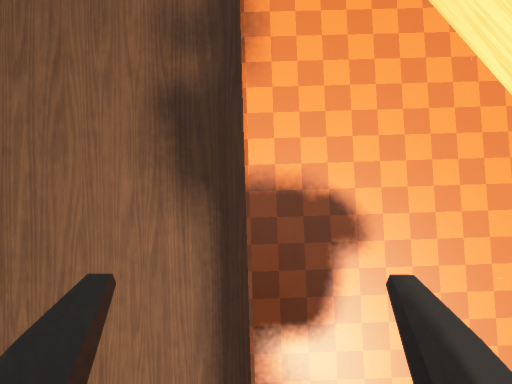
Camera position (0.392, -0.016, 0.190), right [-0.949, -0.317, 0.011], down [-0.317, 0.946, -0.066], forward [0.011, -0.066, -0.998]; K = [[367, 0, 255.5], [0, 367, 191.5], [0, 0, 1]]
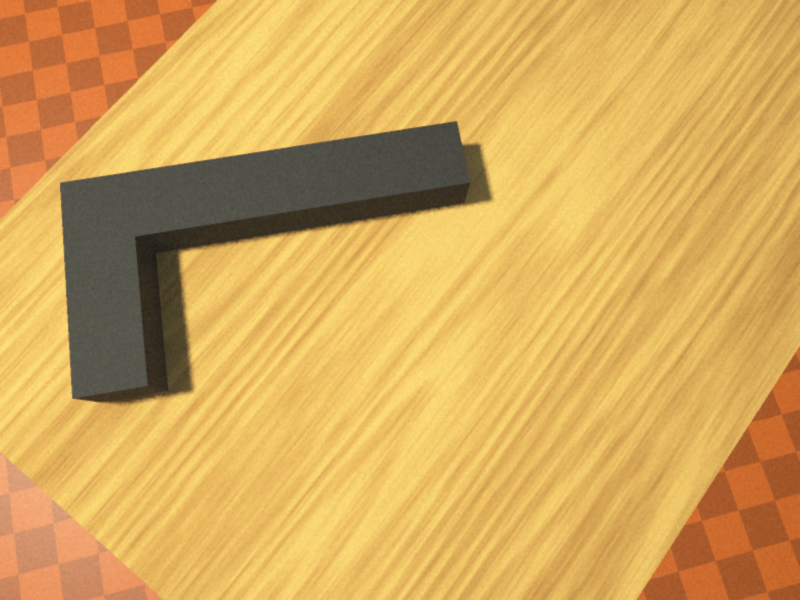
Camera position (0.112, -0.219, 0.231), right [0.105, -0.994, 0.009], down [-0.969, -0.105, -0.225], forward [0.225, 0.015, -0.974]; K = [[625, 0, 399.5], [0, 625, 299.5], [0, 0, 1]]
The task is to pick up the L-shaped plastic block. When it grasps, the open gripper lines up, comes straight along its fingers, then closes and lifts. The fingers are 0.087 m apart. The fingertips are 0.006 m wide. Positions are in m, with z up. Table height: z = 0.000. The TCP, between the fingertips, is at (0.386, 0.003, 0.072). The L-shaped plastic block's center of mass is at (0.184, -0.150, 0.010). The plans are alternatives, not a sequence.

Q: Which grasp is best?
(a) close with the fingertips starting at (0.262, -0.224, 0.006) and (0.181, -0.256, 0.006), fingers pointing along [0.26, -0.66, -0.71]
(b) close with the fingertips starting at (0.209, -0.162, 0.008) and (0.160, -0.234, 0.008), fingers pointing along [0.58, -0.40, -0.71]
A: (a)

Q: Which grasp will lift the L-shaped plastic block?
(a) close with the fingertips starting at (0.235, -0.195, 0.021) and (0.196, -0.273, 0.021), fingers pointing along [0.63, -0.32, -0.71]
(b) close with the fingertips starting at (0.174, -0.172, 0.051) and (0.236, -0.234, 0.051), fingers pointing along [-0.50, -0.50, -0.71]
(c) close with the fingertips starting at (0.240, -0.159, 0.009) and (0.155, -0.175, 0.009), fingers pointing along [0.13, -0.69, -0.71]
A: (c)

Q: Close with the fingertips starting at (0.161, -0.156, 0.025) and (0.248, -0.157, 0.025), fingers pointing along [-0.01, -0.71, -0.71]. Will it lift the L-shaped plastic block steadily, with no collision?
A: No.

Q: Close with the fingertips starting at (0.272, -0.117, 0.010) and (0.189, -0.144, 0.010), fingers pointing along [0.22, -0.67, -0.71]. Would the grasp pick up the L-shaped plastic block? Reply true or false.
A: false

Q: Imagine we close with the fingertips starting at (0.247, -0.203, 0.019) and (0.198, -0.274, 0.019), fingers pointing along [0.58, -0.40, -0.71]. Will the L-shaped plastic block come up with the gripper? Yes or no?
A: No

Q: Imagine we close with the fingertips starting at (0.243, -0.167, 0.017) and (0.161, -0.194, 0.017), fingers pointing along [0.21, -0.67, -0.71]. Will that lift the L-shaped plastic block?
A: Yes.

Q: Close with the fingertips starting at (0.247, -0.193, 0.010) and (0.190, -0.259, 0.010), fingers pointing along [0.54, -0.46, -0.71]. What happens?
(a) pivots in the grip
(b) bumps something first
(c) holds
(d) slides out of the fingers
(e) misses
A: a

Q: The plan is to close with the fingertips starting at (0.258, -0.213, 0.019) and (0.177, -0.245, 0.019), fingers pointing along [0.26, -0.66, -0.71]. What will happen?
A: It's held firmly, and lifts cleanly.

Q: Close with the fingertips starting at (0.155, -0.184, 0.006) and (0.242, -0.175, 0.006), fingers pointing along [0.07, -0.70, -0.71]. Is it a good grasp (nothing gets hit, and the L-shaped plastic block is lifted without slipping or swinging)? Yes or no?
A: Yes

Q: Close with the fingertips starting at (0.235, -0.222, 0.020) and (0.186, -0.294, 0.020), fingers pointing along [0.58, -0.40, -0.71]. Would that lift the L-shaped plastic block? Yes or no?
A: No
